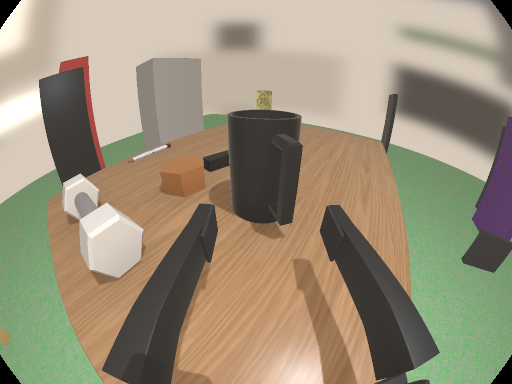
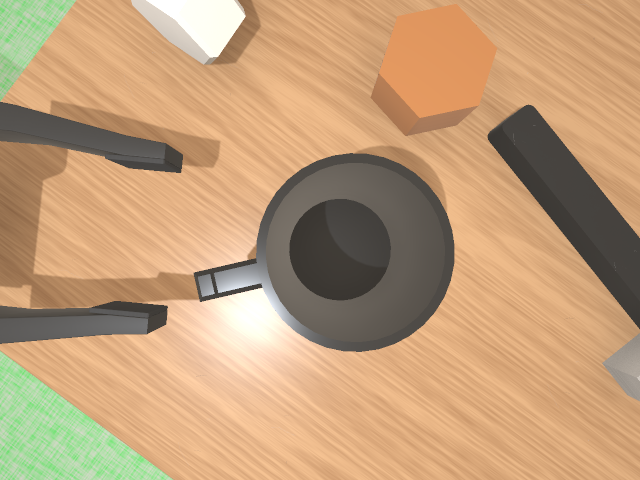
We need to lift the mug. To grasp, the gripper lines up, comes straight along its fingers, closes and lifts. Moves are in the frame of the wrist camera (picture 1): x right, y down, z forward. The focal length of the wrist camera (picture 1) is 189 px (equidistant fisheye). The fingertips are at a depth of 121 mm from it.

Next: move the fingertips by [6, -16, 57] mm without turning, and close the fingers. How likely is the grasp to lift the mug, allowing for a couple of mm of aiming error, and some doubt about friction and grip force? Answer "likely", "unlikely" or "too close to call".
likely

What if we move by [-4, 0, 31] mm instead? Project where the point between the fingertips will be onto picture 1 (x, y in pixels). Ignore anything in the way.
[263, 213]

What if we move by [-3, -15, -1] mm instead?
[266, 196]
